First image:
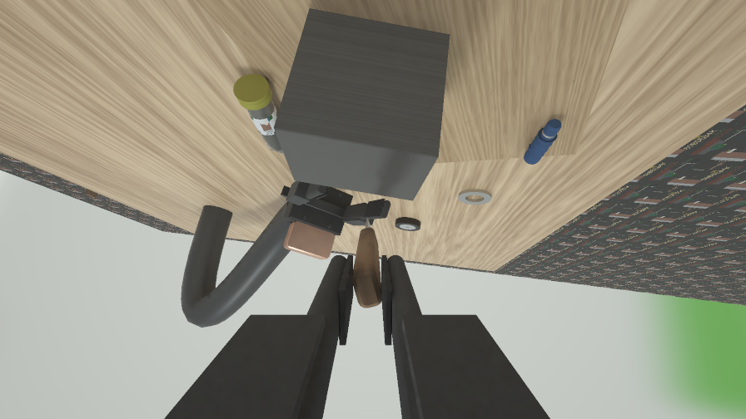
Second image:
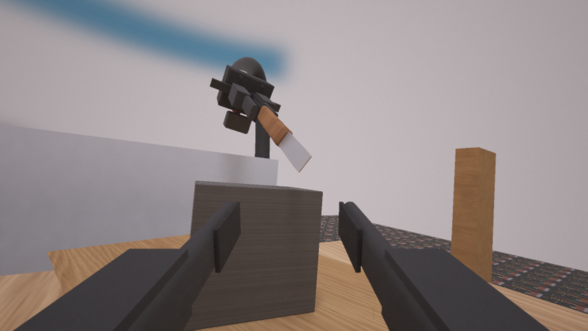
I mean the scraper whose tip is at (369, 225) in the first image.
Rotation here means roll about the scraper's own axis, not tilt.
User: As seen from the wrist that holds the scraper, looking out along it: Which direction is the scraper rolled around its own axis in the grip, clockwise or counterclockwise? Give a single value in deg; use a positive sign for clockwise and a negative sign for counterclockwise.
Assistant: -15

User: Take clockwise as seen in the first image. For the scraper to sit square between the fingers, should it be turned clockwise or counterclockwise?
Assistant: clockwise
